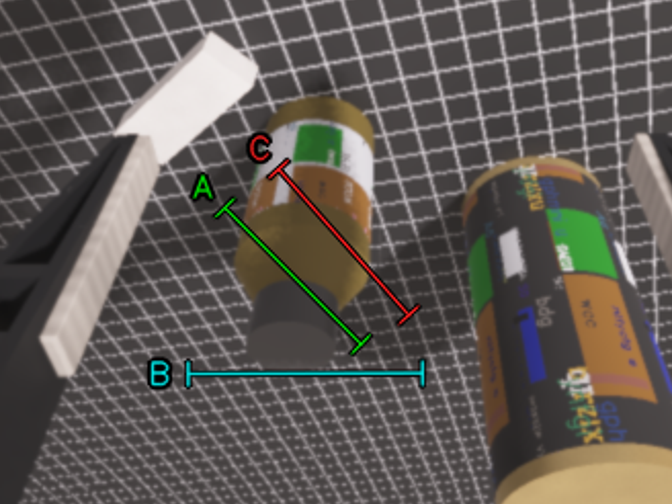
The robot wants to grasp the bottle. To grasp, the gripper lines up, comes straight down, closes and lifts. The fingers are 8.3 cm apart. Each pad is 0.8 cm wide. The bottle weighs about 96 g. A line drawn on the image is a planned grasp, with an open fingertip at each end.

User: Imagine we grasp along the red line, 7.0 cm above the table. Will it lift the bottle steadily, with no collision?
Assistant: No
